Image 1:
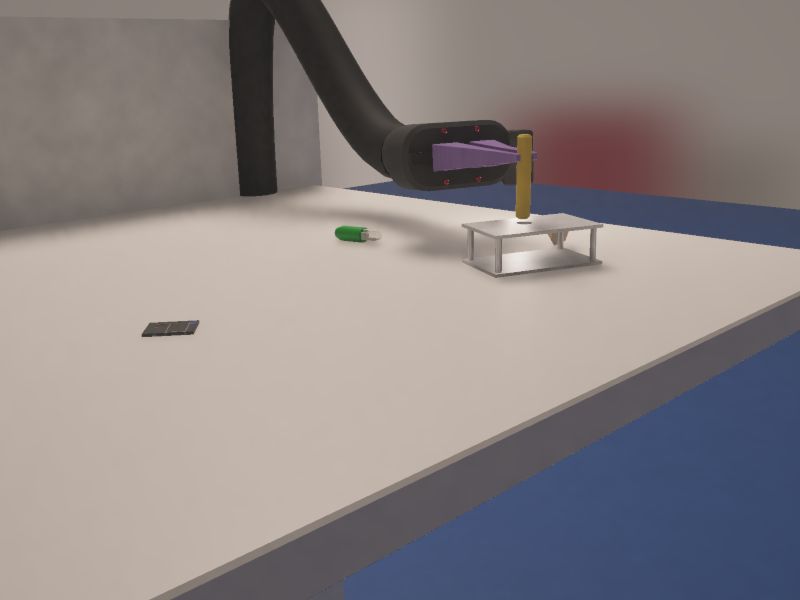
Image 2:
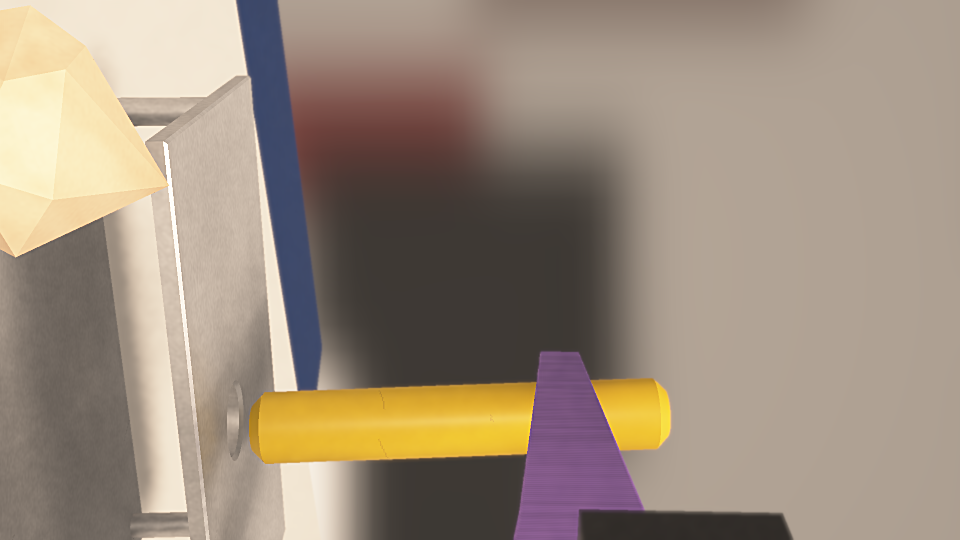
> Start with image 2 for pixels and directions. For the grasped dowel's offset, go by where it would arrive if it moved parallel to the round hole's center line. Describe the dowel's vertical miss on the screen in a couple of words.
Too far down
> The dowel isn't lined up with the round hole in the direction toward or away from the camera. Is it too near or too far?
Too near
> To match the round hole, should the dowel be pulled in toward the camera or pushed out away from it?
Pushed out
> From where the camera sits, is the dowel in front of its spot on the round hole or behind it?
in front
